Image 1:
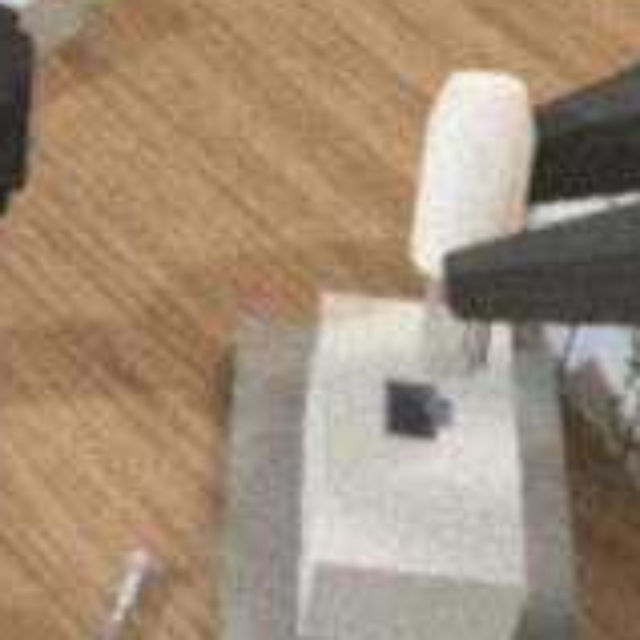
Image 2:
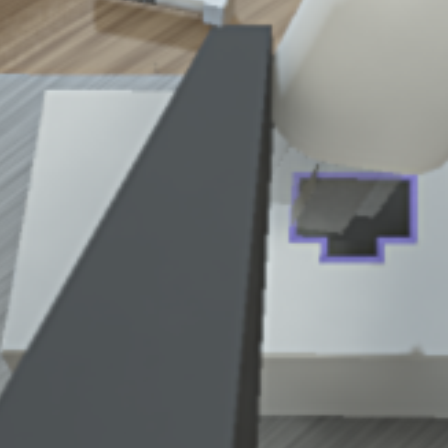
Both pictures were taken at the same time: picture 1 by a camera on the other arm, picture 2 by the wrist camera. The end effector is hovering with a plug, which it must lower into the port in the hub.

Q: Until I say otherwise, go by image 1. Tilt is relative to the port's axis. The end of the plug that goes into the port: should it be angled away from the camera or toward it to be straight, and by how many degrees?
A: Away from the camera, 20°

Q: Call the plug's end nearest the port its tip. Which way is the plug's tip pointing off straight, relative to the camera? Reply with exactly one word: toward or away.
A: toward

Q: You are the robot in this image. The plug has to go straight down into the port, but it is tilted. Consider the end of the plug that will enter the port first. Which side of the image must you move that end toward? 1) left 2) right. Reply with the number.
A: 1

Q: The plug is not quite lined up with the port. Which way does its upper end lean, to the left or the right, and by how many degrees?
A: To the left, 5°

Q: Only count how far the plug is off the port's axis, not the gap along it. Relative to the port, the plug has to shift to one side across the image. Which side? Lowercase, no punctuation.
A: left

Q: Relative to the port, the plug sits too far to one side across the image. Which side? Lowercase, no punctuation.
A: right

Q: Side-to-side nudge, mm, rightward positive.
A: -3 mm

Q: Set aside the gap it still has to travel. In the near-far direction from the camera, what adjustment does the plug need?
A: Move it farther from the camera.
